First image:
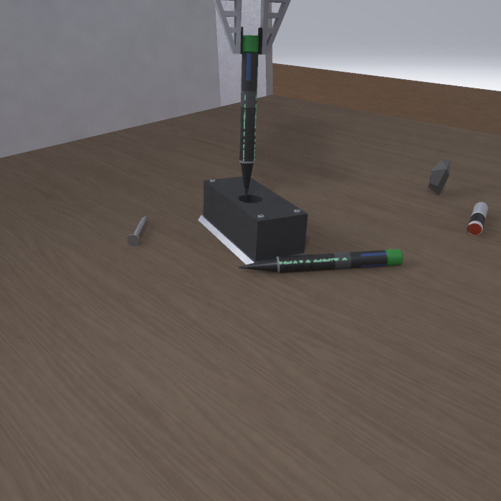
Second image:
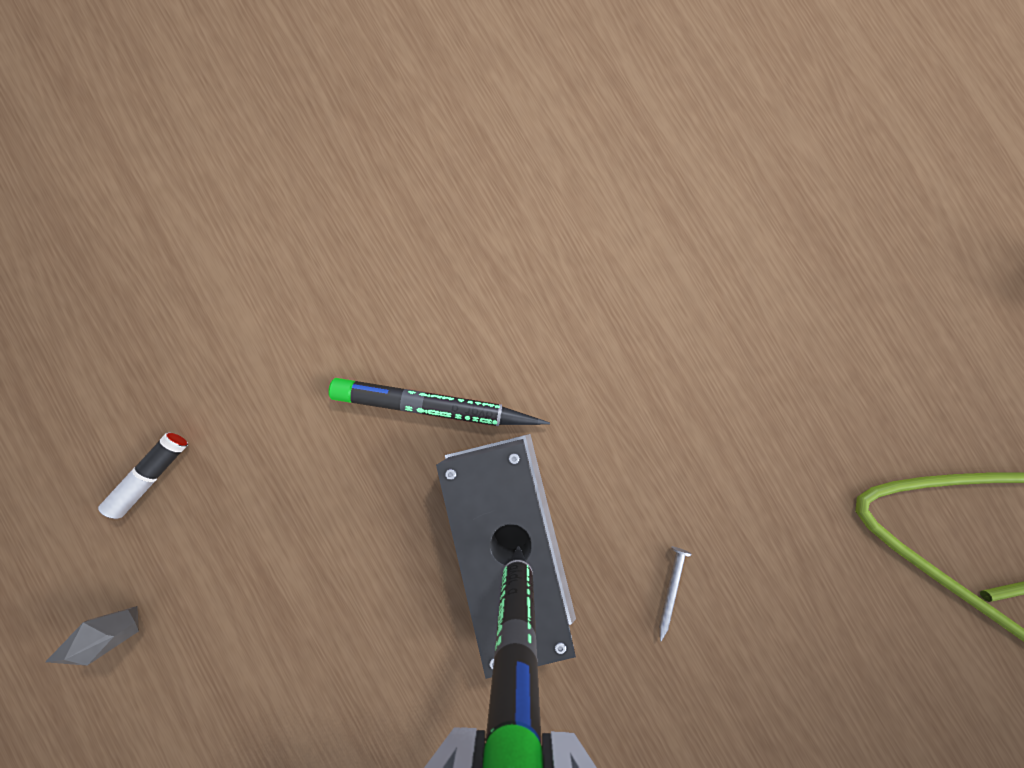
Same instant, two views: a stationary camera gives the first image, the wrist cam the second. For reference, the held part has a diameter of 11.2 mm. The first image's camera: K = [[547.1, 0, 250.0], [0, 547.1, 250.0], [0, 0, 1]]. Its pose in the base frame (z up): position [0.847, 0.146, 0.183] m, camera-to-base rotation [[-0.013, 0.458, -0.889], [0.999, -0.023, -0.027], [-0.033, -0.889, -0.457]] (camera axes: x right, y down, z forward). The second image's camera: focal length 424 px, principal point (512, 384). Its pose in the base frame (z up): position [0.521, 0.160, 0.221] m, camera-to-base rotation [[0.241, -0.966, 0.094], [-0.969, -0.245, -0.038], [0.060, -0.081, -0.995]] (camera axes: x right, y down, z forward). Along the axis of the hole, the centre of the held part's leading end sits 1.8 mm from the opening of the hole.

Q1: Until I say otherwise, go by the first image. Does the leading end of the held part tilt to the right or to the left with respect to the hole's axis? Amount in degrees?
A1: Right, 1°
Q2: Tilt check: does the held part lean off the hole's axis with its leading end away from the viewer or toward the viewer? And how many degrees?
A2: Toward, 4°
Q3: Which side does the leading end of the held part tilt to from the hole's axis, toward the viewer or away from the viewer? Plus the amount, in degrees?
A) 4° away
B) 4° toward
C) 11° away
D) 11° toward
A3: B
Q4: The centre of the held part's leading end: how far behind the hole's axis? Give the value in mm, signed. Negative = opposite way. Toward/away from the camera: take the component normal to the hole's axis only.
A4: -0.5
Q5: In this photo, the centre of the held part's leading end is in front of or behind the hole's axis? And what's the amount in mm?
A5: In front, 0.5 mm
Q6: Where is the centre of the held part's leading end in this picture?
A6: (246, 196)
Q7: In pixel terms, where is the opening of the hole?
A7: (250, 198)
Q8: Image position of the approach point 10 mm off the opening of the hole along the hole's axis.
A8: (251, 185)
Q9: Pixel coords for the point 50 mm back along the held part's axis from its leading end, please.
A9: (248, 127)
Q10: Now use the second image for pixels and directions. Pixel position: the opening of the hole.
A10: (510, 545)
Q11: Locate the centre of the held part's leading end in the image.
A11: (518, 547)
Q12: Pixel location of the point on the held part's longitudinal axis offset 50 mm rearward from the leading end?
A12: (516, 610)
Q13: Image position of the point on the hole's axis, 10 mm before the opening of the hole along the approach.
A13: (510, 553)
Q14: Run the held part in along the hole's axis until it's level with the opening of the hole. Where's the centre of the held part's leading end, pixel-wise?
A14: (518, 546)
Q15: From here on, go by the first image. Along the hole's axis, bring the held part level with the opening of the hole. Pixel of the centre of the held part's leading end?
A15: (246, 198)
